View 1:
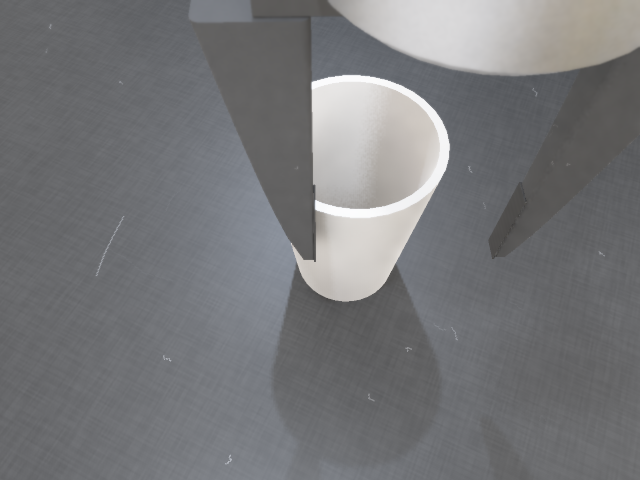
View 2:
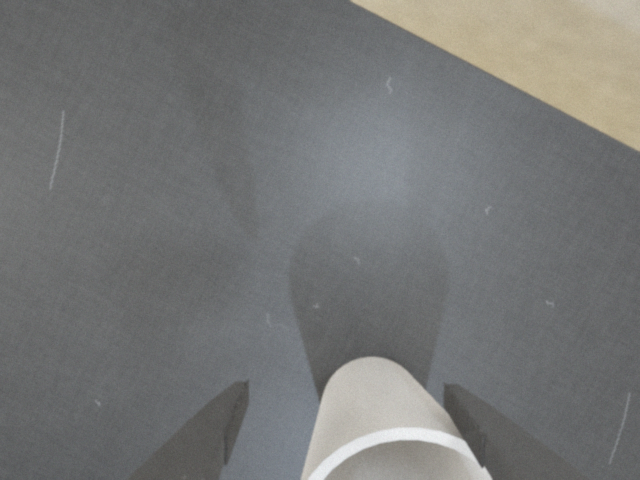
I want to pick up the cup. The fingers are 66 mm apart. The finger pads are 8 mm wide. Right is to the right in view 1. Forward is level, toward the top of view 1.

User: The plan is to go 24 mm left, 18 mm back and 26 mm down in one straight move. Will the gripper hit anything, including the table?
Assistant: No
